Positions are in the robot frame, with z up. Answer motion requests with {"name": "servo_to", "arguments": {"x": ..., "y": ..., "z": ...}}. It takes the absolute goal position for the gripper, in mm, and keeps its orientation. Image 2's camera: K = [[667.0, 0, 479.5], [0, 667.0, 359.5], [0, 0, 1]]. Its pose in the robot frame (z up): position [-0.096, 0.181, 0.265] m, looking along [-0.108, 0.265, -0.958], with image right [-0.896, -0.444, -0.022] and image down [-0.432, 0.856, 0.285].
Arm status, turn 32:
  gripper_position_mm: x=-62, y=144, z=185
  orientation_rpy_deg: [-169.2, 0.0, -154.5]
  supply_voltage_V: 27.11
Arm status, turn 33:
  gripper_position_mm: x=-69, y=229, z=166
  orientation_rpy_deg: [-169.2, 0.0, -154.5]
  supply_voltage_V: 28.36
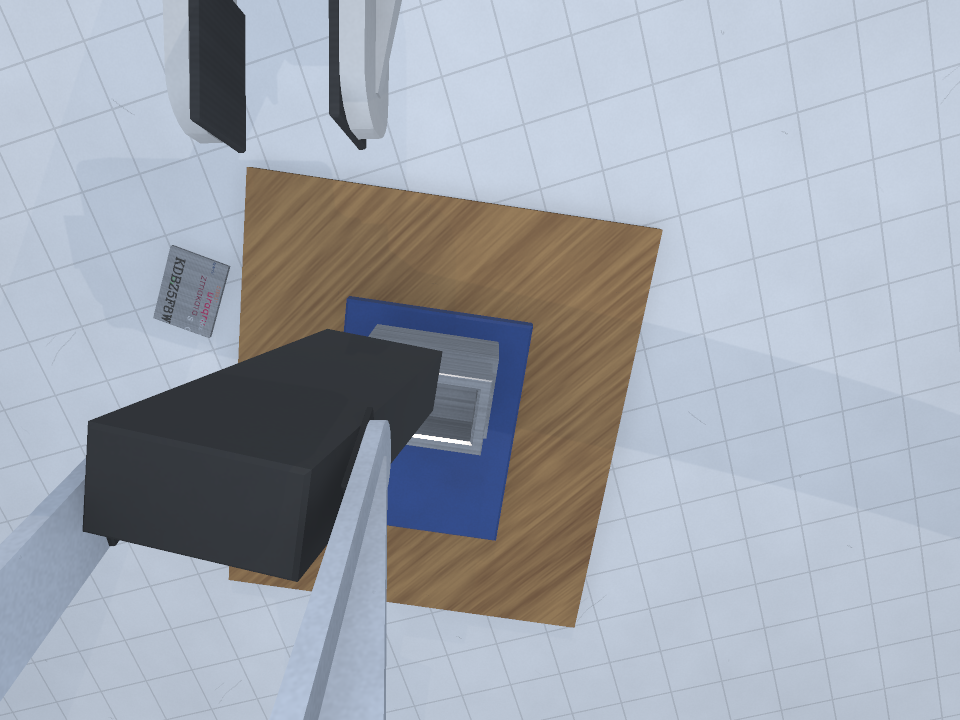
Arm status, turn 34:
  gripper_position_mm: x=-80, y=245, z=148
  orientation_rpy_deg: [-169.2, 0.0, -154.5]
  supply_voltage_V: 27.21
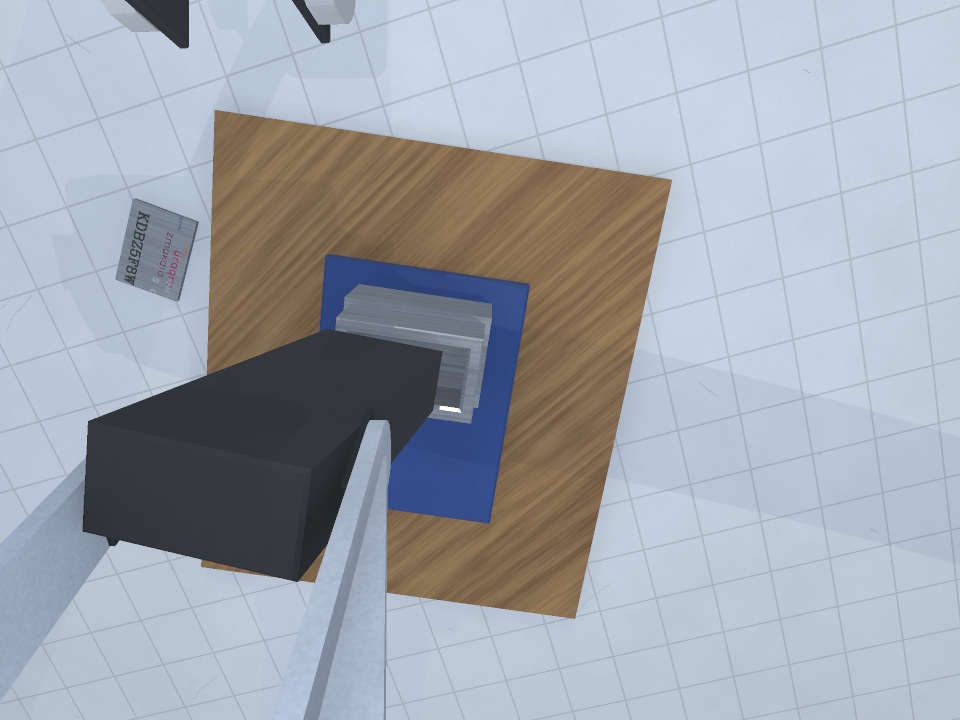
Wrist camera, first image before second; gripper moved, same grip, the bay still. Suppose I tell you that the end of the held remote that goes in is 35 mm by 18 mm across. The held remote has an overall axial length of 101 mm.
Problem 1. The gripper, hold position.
{"name": "servo_to", "arguments": {"x": -80, "y": 245, "z": 148}}
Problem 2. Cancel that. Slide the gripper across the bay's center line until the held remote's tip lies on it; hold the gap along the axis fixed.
{"name": "servo_to", "arguments": {"x": -87, "y": 245, "z": 148}}
